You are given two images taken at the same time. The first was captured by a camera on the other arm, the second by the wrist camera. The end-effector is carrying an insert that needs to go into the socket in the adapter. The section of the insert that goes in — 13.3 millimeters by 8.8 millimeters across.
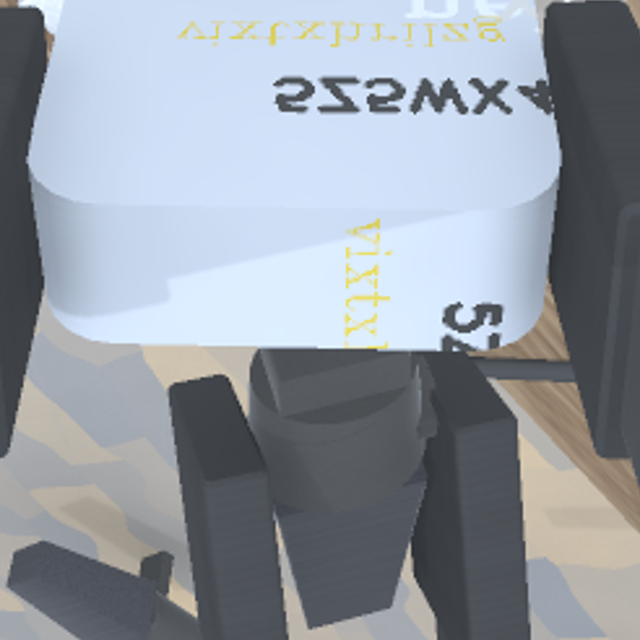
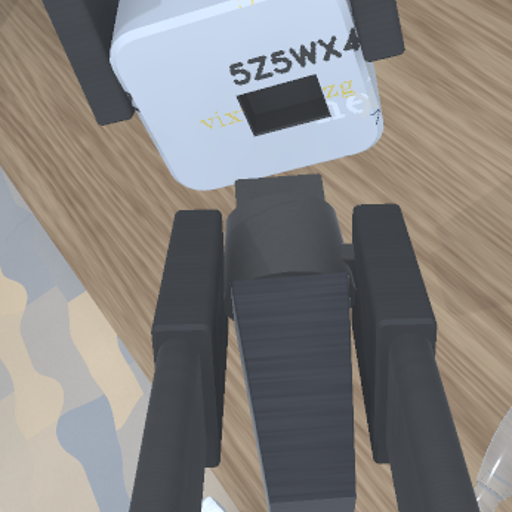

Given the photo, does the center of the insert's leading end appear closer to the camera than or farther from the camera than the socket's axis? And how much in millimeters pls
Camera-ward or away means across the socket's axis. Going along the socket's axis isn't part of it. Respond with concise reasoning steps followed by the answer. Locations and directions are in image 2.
Image 2: tip at (278, 193), socket at (284, 106)
Image 1: tip at (332, 332), socket at (351, 170)
Let g be the gap along the axis, d the offset away from image 2's camera, and s the offset to the right in image 2
s ≈ -1.5 mm
In image 2 it looks 13.6 mm out along the axis: 0.63 g + 0.78 d + 0.01 s = 13.6
In image 1 it looks 15.8 mm out along the axis: 0.75 g - 0.63 d - 0.19 s = 15.8
Solving: g = 21.1 mm, d = 0.4 mm
=> Farther, 0.4 mm

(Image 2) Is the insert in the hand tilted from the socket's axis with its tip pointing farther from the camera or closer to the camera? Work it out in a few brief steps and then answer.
If it were straight, the insert would be seen about 45° from end-on
It's seen about 51° from end-on
Its rear end leans 51 - 45 = 6° farther from the camera, so its tip points closer to the camera
=> Closer

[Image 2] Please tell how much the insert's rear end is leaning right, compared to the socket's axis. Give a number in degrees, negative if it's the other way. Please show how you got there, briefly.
Tip at (278, 193)
50 mm back along its center line: (311, 506)
If it were straight, that would be at (287, 489)
The difference has a component of 23.8 px right
At about 8.29 px/mm, that's 23.8 / 8.29 = 2.9 mm
Its rear end leans asin(2.9 / 50) = 3° that way, so its tip points left
=> 3

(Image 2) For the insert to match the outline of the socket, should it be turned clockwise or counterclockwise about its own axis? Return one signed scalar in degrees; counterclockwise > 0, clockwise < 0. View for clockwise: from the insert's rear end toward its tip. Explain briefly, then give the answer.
Across its tip, its midline runs from (237, 196) to (318, 190)
Matched to the socket, that would run from (240, 203) to (316, 183)
So it's rolled about 17° clockwise
=> 17

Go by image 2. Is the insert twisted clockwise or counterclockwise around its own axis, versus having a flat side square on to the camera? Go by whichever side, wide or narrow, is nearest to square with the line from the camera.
Clockwise
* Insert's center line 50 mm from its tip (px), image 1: (340, 584)
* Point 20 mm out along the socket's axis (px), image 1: (348, 325)
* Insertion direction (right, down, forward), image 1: [-0.03, -0.81, -0.59]
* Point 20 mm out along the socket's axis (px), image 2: (287, 186)
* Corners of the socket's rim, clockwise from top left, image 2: (238, 96), (314, 75), (329, 115), (255, 134)
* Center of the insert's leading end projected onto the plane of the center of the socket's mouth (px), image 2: (275, 108)
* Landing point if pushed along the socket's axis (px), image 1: (333, 170)

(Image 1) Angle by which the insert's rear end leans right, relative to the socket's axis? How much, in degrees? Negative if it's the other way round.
1
